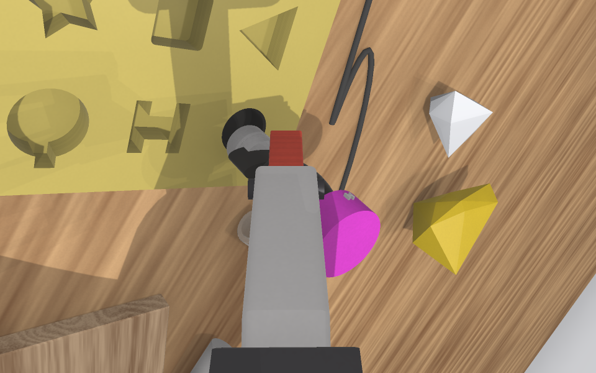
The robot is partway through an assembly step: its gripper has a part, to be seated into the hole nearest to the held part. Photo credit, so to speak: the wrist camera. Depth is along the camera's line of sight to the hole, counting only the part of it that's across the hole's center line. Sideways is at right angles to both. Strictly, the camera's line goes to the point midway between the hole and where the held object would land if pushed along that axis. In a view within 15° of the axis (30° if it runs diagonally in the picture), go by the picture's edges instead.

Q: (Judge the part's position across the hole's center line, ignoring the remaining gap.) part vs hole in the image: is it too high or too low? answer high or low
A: low

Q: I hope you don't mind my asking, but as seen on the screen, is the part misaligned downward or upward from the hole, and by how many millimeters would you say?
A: Downward, 3 mm

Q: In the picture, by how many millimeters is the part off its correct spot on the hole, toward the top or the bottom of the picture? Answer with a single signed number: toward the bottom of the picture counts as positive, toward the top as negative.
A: +3 mm

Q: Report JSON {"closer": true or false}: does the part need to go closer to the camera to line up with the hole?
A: {"closer": true}

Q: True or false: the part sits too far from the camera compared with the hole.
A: True
